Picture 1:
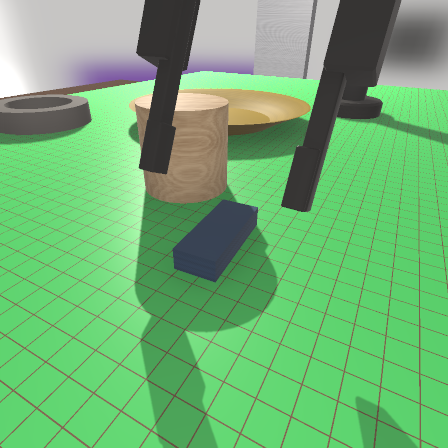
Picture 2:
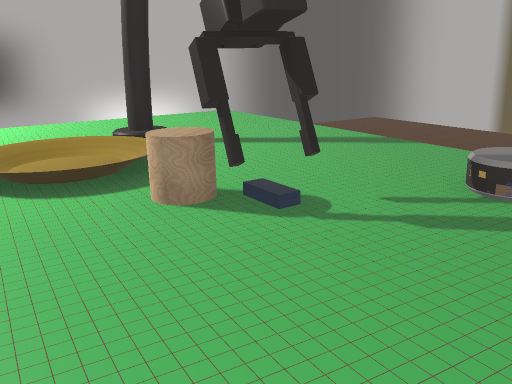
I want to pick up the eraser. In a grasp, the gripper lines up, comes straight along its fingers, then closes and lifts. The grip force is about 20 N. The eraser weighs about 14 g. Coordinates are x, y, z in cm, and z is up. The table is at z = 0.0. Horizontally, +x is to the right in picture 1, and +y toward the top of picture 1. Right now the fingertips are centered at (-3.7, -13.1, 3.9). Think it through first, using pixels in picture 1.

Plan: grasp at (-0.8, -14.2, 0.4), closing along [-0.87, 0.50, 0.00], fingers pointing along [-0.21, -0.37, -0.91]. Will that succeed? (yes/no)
Open fingertips: (213, 240) and (340, 284)
Their height above the table: 0.4 cm
Way in: a finger hits the eraser at (221, 218).
Answer: no
